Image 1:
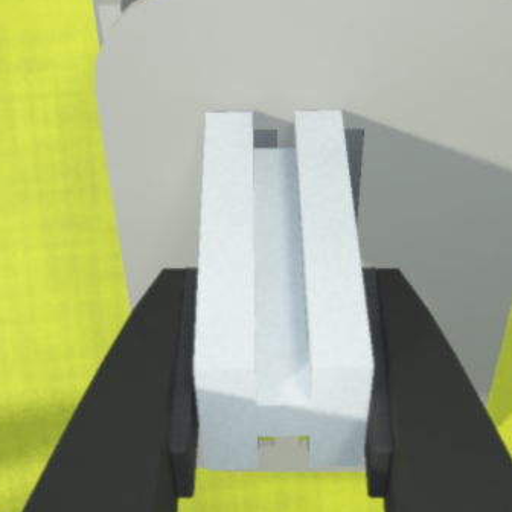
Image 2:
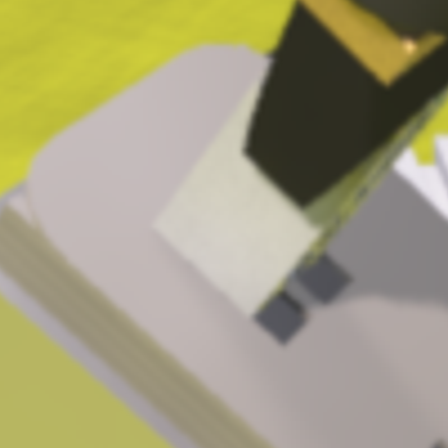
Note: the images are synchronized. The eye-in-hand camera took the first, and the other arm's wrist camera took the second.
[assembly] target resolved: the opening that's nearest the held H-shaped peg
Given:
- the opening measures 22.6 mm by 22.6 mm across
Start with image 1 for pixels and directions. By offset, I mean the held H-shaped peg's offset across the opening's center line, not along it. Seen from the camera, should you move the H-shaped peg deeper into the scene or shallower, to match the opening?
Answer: Deeper
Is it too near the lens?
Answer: Yes
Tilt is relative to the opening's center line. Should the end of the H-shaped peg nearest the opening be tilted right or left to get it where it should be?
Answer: right
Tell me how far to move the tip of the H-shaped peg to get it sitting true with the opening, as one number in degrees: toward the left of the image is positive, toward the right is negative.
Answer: -1.5°
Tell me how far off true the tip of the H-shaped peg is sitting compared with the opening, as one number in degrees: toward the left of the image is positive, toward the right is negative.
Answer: 1.5°
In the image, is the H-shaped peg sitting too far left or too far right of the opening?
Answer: Left
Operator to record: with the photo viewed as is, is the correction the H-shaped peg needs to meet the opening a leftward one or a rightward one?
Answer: Rightward
